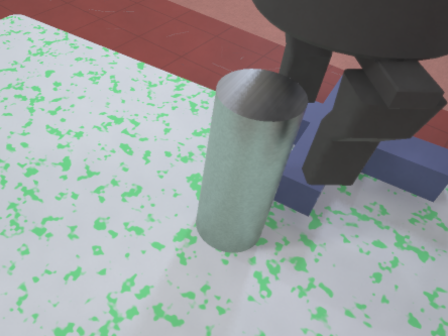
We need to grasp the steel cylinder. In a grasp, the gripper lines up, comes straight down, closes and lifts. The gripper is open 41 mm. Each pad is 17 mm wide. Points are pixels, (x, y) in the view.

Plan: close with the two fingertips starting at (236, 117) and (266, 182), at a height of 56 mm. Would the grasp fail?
No
